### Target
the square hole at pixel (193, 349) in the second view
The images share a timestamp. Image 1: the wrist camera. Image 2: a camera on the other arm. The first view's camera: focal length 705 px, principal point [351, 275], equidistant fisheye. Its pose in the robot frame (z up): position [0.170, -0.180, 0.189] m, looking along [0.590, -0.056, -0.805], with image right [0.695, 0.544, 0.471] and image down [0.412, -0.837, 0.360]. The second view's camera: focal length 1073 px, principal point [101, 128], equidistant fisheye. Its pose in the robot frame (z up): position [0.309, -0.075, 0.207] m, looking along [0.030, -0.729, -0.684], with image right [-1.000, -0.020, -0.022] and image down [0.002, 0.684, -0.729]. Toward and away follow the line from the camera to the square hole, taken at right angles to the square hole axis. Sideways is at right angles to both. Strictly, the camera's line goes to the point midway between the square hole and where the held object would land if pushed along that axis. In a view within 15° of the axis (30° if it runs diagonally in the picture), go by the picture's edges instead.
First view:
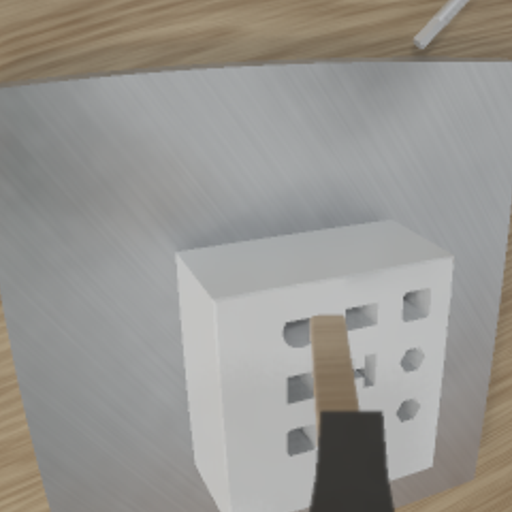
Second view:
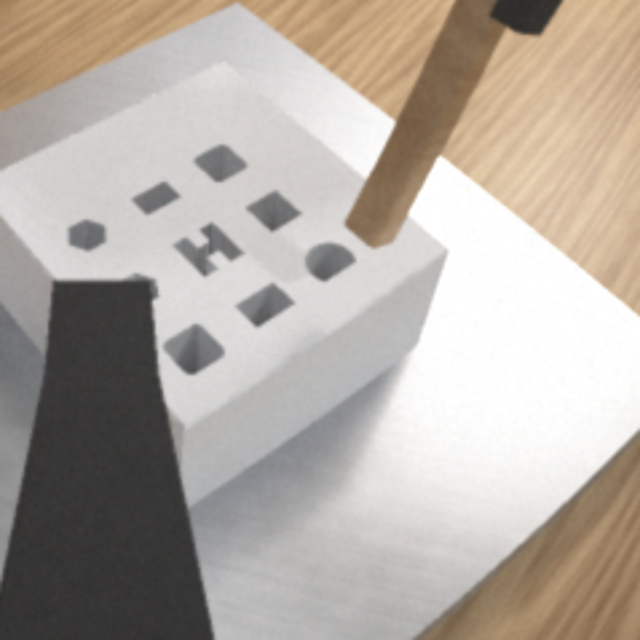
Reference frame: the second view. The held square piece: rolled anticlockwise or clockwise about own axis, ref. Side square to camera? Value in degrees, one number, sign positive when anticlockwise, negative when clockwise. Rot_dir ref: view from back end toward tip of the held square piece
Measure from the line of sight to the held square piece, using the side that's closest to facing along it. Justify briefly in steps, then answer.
Across its tip, its midline runs from [353, 220] to [384, 245]
Square to the camera, that would run from [349, 222] to [387, 243]
So it's rolled about 24° clockwise
=> -24

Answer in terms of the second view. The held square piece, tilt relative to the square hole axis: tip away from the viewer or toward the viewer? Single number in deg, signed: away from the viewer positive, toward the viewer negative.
-18

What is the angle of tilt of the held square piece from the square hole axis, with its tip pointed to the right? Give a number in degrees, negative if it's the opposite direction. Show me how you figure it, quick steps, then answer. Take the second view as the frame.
Tip at [368, 232]
30 mm back along its center line: [441, 94]
If it were straight, that would be at [396, 110]
The difference has a component of 46.7 px to the right
At about 5.88 px/mm, that's 46.7 / 5.88 = 7.9 mm
Its back end leans asin(7.9 / 30) = 15° that way, so its tip points to the left
=> -15

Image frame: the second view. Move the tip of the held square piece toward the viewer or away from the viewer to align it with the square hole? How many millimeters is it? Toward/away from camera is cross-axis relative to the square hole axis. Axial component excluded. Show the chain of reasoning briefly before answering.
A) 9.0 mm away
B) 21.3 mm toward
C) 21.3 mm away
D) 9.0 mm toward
The second view: tip at [368, 232], square hole at [193, 349]
The first view: tip at [327, 330], square hole at [416, 305]
Let g be the gap along the axis, d the offset away from the second view's camera, and s the offset to the right in the second view
s ≈ 28.0 mm
In the second view it looks 23.1 mm out along the axis: 0.58 g + 0.81 d - 0.1 s = 23.1
In the first view it looks -13.0 mm out along the axis: 0.67 g - 0.12 d - 0.73 s = -13.0
Solving: g = 14.9 mm, d = 21.3 mm
=> B
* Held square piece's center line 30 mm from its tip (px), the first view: [335, 402]
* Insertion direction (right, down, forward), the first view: [-0.47, -0.36, 0.81]
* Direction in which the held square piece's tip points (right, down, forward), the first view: [-0.08, -0.39, 0.92]
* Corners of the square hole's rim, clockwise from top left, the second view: [158, 345], [197, 321], [228, 353], [189, 378]
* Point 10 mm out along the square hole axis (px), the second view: [196, 316]
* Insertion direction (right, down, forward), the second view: [0.02, 0.73, 0.68]
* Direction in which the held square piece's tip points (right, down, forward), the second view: [-0.31, 0.83, 0.47]
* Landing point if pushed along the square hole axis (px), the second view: [356, 284]
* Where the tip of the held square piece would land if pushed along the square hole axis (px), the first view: [300, 304]
